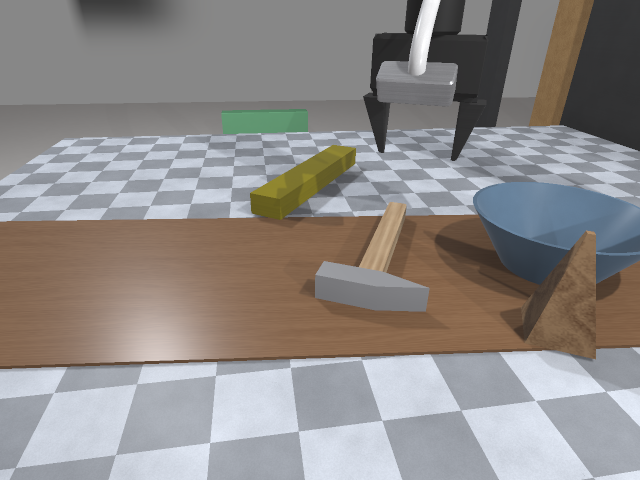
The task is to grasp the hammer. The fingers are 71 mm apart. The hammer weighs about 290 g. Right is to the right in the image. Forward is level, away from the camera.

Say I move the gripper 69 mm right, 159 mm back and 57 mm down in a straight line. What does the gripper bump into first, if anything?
The bowl
